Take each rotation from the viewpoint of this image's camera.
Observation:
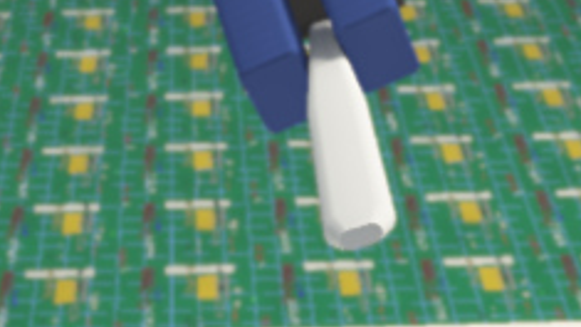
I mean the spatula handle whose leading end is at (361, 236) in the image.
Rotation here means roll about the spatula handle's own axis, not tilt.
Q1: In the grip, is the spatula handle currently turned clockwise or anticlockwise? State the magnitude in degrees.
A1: 6° clockwise
